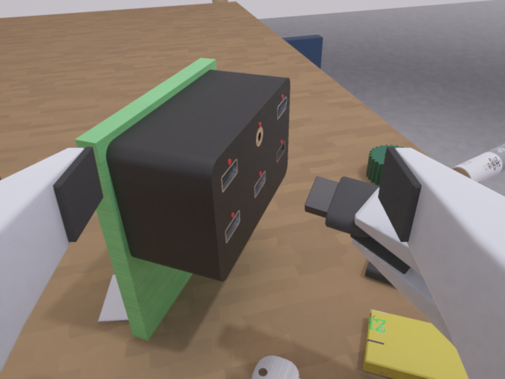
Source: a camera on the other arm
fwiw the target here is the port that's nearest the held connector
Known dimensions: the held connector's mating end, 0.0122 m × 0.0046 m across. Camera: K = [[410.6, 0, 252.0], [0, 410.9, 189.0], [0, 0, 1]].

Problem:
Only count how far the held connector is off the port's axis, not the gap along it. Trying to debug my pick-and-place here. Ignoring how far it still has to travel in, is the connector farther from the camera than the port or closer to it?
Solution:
Farther
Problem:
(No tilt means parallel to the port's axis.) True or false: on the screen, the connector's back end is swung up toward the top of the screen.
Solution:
False
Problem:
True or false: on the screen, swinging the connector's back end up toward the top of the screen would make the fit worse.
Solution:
False
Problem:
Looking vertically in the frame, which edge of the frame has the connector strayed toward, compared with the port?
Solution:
The bottom edge
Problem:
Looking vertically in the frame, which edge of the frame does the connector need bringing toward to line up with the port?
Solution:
The top edge
